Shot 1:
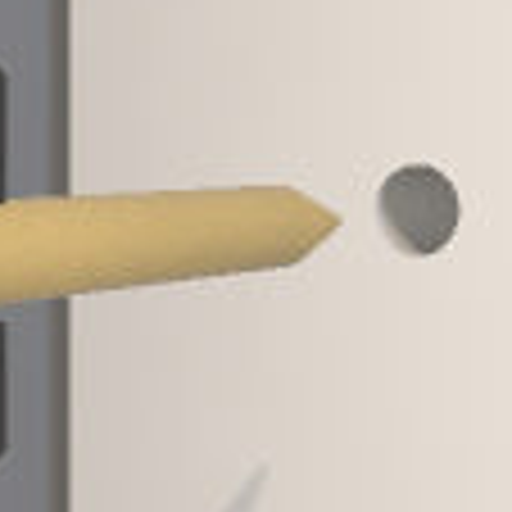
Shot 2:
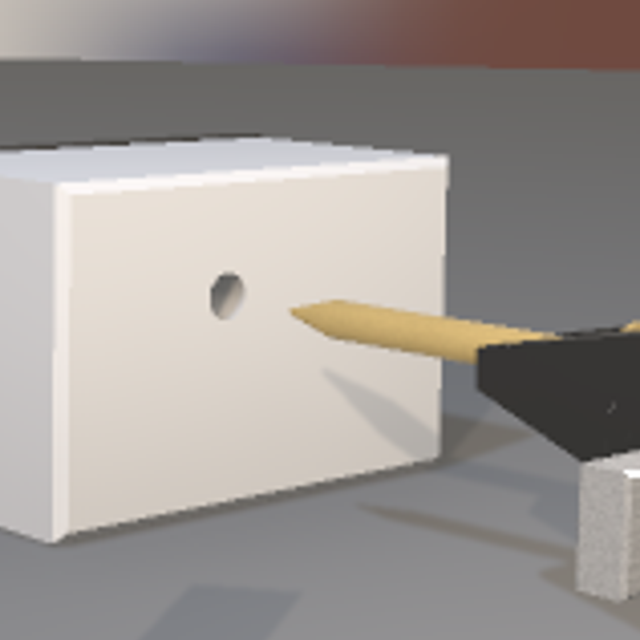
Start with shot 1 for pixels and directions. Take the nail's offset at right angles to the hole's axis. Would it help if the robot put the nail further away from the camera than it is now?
No
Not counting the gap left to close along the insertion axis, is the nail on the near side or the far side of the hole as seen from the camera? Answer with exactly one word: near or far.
far
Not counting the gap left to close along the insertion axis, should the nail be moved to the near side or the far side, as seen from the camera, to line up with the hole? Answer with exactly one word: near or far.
near
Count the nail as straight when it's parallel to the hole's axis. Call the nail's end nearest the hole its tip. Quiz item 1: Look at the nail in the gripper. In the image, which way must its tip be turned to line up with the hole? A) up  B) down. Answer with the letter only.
B
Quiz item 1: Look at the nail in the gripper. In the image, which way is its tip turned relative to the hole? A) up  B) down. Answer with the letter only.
A
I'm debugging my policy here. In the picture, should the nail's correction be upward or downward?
Upward
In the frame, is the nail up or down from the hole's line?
It's down from the line in the frame.
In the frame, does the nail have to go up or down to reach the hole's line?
It has to go up in the frame.
